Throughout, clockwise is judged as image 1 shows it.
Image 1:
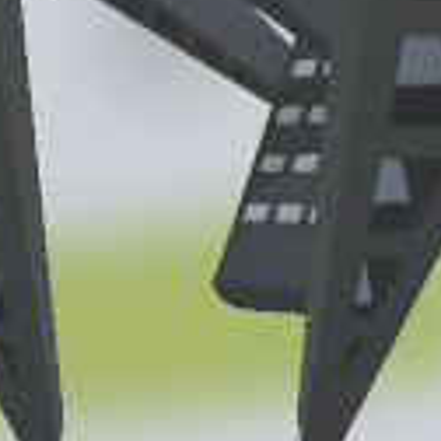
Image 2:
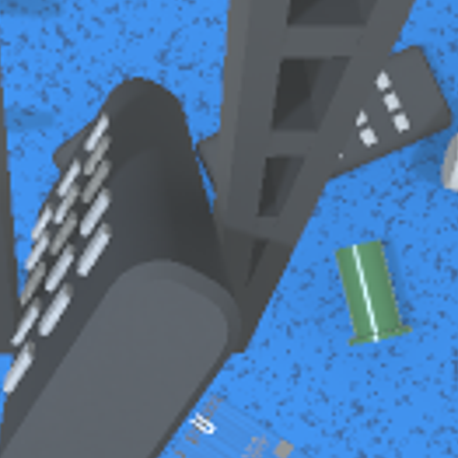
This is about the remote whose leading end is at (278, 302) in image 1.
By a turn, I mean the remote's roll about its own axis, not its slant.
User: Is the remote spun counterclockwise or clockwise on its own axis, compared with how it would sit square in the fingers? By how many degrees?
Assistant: Counterclockwise, 31.6°

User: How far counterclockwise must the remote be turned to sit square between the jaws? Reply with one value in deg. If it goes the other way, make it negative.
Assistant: -31.6
